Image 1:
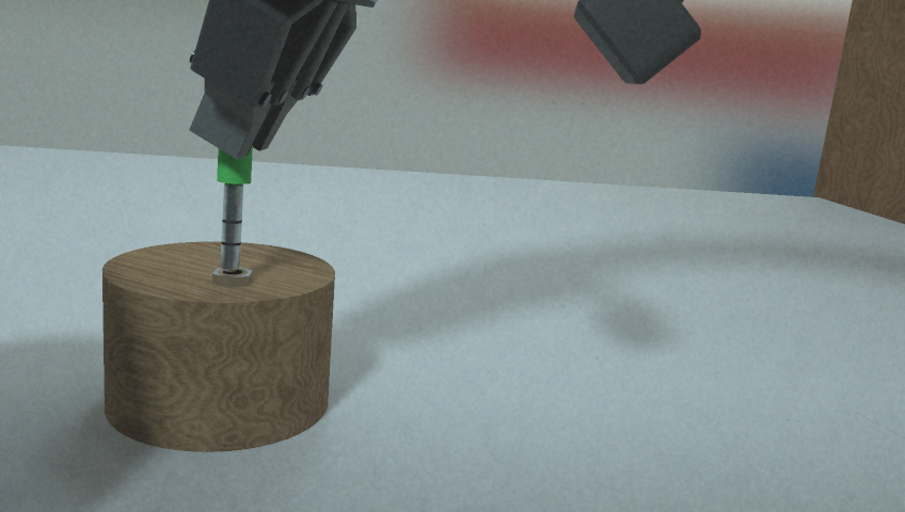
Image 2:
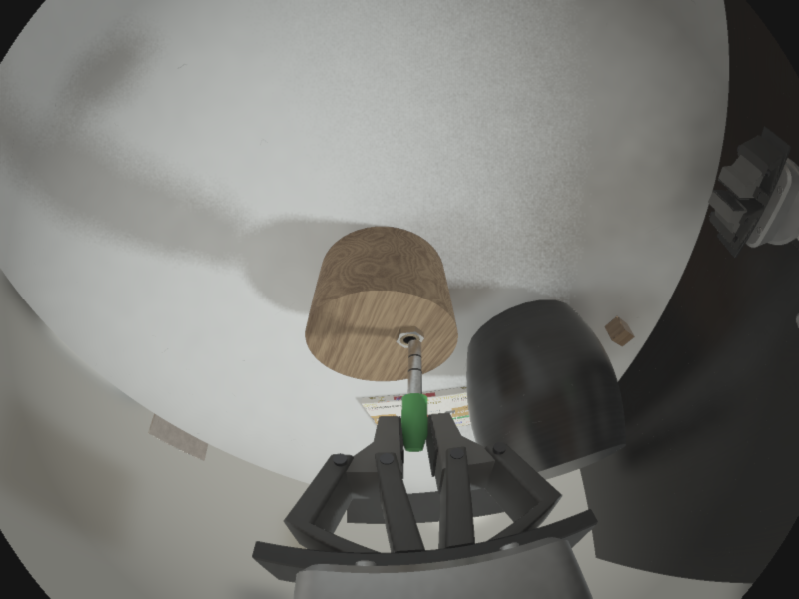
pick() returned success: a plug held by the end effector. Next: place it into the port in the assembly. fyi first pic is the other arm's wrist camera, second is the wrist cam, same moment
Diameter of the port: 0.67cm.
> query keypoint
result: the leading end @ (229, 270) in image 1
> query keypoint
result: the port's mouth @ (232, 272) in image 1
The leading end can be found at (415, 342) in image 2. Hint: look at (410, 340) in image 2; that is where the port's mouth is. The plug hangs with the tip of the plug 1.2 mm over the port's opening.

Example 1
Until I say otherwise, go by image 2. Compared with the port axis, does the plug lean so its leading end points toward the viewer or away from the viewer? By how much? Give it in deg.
0°
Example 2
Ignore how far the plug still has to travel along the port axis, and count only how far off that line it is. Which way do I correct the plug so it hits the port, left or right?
left
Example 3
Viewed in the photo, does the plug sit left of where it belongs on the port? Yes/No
No
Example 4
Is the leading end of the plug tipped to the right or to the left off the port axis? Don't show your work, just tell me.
Right
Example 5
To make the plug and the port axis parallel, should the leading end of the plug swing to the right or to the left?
Left
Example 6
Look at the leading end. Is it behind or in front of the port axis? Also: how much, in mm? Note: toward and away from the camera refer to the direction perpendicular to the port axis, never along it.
0 mm
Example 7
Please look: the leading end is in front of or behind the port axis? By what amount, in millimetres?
0 mm
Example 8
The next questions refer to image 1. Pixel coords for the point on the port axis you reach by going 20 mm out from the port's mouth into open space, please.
(234, 214)
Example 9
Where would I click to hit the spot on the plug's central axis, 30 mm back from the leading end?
(234, 182)
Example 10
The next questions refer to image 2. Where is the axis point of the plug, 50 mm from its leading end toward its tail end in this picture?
(414, 443)
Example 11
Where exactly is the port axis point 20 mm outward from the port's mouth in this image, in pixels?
(412, 376)
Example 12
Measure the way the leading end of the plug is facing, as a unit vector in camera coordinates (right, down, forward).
[0.04, -0.71, 0.71]
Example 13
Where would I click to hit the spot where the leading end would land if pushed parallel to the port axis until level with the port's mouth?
(415, 340)
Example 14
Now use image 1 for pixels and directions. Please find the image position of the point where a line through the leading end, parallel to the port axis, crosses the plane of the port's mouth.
(229, 273)
